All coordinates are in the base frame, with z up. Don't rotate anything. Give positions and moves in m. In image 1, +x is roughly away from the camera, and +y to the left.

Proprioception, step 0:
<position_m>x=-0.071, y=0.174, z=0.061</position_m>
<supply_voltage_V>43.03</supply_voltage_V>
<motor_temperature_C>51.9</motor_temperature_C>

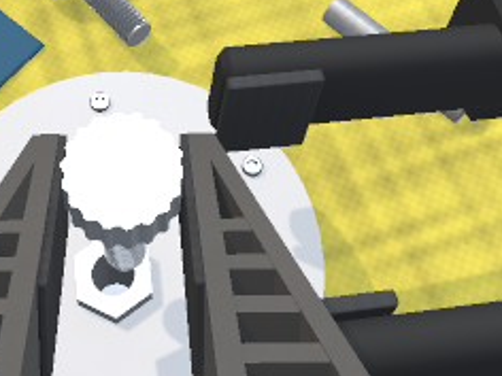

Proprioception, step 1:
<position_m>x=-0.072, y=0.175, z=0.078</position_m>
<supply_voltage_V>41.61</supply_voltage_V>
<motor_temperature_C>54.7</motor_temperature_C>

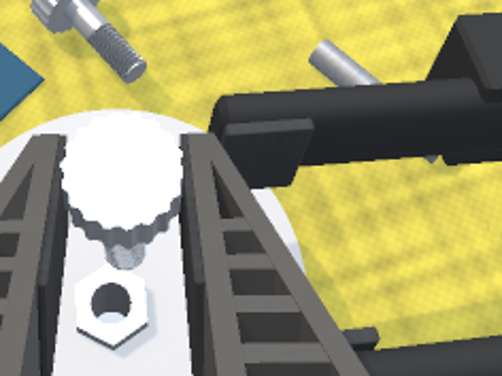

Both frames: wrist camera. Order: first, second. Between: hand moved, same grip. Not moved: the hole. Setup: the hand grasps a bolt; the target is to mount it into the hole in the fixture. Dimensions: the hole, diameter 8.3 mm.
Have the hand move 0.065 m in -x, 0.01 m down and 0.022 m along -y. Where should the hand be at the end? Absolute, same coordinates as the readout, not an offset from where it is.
x=-0.137, y=0.153, z=0.068

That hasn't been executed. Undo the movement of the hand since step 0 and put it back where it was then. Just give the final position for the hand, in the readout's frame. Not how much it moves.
x=-0.071, y=0.174, z=0.061
